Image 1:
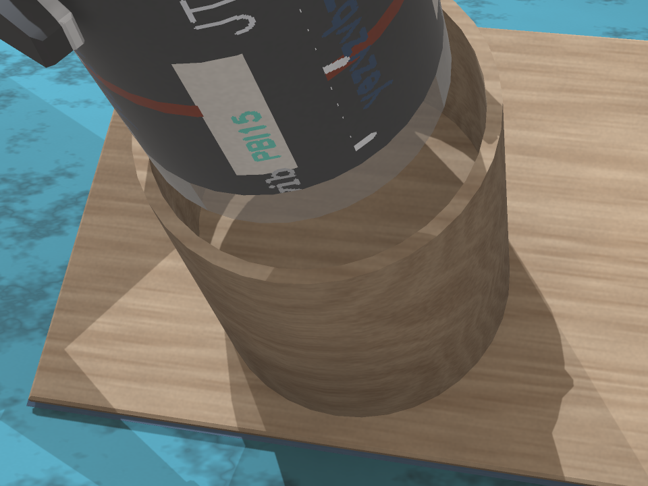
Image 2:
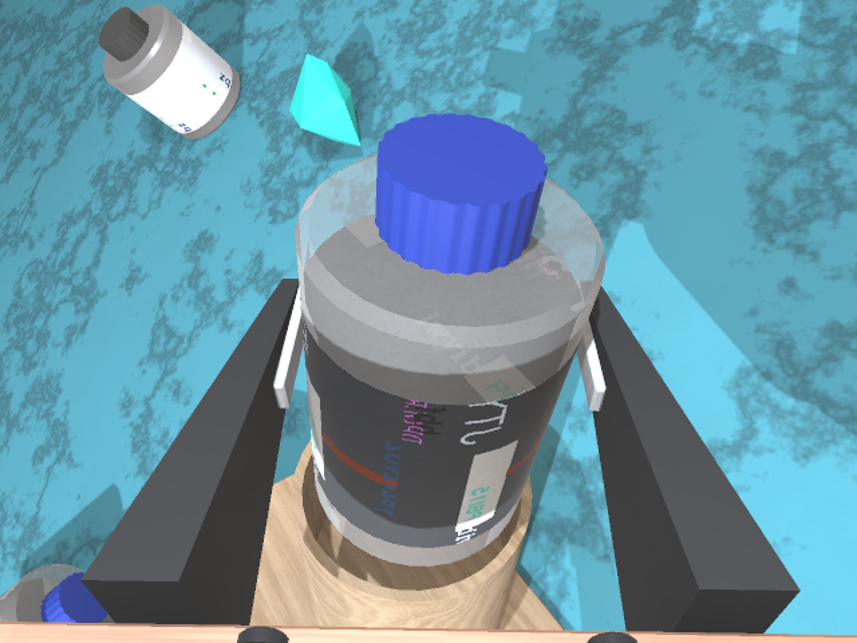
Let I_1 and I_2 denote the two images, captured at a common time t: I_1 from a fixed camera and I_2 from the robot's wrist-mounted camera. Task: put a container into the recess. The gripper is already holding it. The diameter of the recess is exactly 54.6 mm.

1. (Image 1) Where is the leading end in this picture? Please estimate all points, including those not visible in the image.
(293, 84)

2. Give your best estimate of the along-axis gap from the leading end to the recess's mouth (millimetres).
8.0 mm

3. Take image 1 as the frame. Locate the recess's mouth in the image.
(313, 111)

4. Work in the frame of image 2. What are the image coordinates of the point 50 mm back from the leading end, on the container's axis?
(438, 325)

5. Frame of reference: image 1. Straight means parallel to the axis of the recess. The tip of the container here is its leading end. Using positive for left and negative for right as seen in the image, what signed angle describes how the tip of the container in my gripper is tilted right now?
-4°

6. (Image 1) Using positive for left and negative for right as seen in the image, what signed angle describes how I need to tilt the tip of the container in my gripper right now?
4°

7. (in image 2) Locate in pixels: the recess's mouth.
(412, 482)

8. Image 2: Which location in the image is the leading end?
(418, 469)

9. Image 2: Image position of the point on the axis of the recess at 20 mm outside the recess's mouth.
(414, 433)

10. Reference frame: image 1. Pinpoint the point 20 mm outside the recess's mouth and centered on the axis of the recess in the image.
(292, 40)

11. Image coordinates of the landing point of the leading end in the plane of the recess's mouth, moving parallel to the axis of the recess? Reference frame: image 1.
(302, 111)

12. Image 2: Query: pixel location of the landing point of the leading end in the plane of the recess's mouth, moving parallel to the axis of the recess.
(417, 487)

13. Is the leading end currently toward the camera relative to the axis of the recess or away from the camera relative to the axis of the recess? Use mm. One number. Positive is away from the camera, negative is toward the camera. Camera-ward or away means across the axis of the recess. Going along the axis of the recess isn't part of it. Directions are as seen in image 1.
0.7

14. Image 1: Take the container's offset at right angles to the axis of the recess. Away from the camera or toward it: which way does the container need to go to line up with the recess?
toward

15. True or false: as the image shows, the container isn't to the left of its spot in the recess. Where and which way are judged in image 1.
False

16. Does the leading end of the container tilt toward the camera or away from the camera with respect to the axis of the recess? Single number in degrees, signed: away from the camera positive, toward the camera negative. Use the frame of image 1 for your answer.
-1

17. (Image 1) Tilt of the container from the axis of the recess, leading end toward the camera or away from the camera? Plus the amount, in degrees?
Toward, 1°
